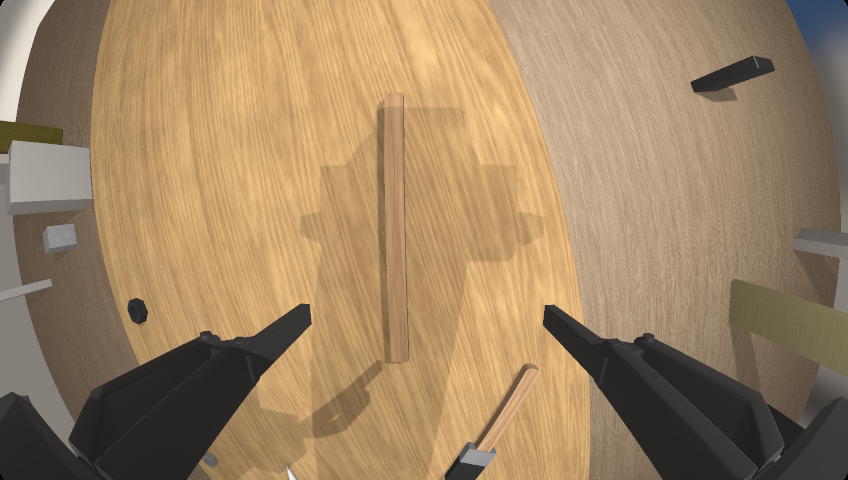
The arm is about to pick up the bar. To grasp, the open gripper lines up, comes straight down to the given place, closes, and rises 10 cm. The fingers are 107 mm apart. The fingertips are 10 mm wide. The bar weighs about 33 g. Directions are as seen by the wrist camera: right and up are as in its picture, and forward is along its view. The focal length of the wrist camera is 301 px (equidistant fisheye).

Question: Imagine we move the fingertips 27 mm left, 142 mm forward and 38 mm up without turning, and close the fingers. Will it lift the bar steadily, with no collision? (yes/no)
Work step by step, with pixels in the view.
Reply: Open fingertips: (338, 235) and (454, 235)
Their height above the table: 8 mm
Way in: clear.
The fingers overlap it by 5 mm from their tips.
Width at the pads: 16 mm
Once gripped, the pads press on it head-on.
Weight: about 33 g
Center of mass: (395, 231), 4 mm horizontally from the middle of where it's gripped
The pads can hold that.
Answer: yes

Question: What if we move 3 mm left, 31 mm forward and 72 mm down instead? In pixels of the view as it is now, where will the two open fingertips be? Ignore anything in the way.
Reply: (335, 412) and (508, 414)

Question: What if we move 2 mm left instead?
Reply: (307, 314) and (540, 315)

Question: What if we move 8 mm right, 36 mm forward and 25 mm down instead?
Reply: (348, 342) and (530, 341)

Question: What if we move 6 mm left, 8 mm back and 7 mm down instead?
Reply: (294, 333) and (537, 336)
